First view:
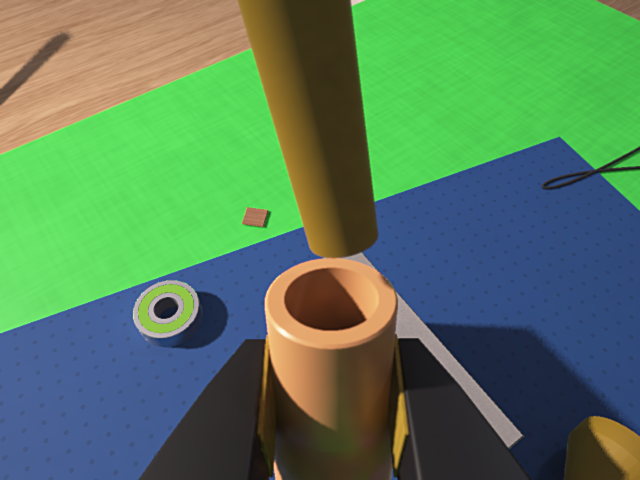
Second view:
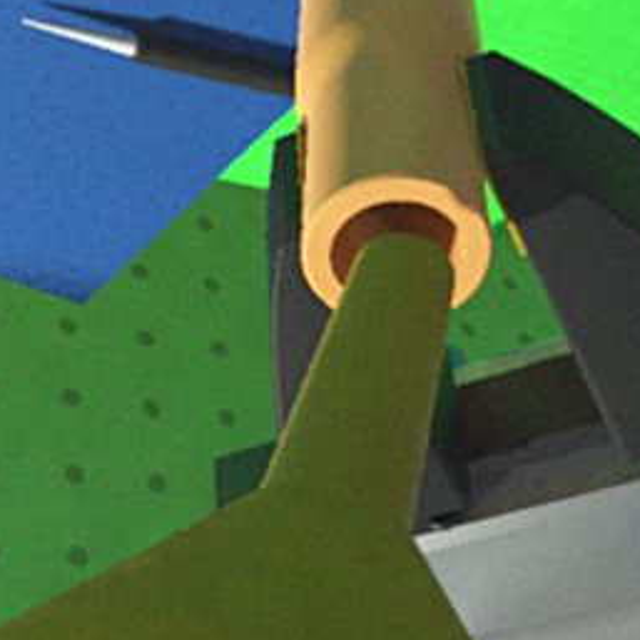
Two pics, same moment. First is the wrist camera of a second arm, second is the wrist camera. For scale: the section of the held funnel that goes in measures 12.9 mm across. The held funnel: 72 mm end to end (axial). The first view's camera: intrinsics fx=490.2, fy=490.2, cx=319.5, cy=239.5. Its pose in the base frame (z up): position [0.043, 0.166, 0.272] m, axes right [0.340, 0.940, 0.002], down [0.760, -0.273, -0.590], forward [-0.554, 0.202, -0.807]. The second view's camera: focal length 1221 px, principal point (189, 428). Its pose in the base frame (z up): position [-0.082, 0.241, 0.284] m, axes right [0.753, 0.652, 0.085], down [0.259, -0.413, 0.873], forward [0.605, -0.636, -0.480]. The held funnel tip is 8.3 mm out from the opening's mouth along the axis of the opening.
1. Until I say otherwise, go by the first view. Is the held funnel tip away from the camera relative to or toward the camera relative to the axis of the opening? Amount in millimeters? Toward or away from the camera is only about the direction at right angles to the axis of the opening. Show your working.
The first view: leading end at (343, 239), opening at (331, 296)
The second view: leading end at (404, 276), opening at (396, 255)
Let g be the gap along the axis, d the offset away from the first view's camera, and s the offset to the right in the first view
s ≈ 1.9 mm
In the first view it looks 8.4 mm out along the axis: 0.75 g + 0.67 d - 0.01 s = 8.4
In the second view it looks 2.1 mm out along the axis: 0.61 g - 0.75 d - 0.26 s = 2.1
Solving: g = 8.3 mm, d = 3.3 mm
So: 3.3 mm away

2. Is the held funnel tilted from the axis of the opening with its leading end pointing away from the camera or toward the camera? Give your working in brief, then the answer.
If it were straight, the held funnel would be seen about 55° from end-on
It's seen about 61° from end-on
Its rear end leans 61 - 55 = 6° away from the camera, so its leading end points toward the camera
So: Toward

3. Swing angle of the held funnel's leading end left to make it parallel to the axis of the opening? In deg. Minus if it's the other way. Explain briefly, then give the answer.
Leading end at (343, 239)
20 mm back along its center line: (316, 105)
If it were straight, that would be at (344, 106)
The difference has a component of 28.5 px left
At about 7.96 px/mm, that's 28.5 / 7.96 = 3.6 mm
Its rear end leans asin(3.6 / 20) = 10° that way, so its leading end points right
So: 10

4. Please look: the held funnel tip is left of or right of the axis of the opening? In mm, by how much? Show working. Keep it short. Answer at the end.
Leading end at (343, 239), opening at (331, 296)
Gap along the axis ≈ 8.3 mm
Pushed straight in, it lands at (343, 282)
Its miss has a component of 12.1 px right
Scale that way ≈ 6.48 px/mm
Offset = 12.1 / 6.48 = 1.9 mm
So: 1.9 mm right
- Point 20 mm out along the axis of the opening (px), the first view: (329, 179)
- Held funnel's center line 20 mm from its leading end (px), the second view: (364, 411)
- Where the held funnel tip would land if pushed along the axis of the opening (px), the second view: (401, 226)
